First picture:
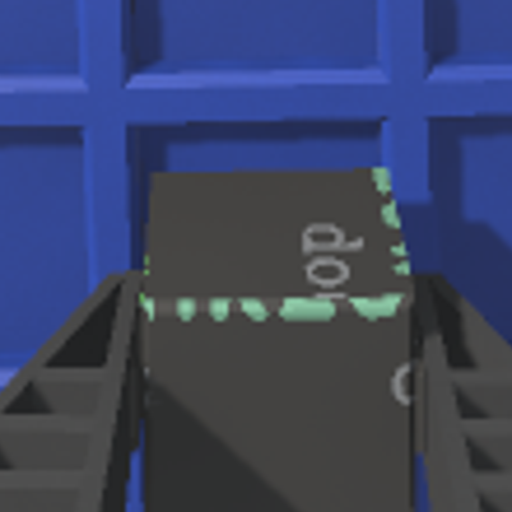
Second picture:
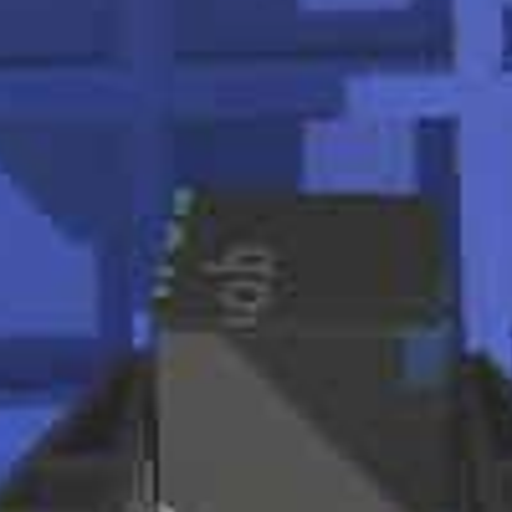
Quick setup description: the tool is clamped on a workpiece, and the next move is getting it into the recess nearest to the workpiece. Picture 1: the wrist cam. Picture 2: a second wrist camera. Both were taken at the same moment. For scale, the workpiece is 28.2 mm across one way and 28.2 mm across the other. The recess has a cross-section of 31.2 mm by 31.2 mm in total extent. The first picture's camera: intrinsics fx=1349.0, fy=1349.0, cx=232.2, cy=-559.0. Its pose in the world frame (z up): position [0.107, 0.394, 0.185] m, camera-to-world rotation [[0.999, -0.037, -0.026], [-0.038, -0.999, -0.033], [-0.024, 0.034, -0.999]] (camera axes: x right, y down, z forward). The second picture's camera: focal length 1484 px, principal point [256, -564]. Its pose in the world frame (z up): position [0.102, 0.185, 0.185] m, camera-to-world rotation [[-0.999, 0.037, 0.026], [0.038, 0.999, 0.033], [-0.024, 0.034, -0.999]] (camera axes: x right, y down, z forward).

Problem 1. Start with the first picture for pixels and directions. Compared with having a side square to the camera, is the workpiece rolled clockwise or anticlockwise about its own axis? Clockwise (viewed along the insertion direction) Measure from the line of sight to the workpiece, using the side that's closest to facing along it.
Clockwise
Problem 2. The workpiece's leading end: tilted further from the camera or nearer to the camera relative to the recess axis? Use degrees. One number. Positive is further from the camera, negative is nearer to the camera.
0
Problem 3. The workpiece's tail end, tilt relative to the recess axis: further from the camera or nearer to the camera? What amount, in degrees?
0°
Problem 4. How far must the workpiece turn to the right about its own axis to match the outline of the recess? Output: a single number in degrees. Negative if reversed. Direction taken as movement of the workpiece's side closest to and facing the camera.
-1
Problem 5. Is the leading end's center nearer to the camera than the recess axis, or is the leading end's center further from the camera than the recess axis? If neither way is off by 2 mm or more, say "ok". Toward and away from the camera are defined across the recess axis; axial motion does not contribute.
ok
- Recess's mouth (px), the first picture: [262, 250]
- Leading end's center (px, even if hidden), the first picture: [270, 281]
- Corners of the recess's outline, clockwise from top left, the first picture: [135, 133], [382, 127], [390, 368], [145, 373]
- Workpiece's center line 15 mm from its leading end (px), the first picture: [276, 371]
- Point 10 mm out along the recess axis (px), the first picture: [262, 304]
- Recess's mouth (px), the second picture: [315, 259]
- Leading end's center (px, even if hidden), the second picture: [307, 314]
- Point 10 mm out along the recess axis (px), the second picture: [316, 313]
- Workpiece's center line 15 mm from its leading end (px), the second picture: [303, 408]
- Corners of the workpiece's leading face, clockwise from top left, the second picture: [185, 192], [429, 197], [431, 437], [188, 429]
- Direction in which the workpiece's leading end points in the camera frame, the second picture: [0.06, -0.03, 1.00]
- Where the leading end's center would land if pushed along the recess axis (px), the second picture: [307, 271]
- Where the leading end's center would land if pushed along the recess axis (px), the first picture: [270, 239]
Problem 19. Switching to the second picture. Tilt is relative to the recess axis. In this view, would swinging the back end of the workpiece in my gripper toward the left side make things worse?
Yes
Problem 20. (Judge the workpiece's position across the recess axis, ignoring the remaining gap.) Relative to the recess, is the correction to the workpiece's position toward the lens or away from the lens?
Toward the lens
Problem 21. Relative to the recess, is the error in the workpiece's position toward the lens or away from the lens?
Away from the lens
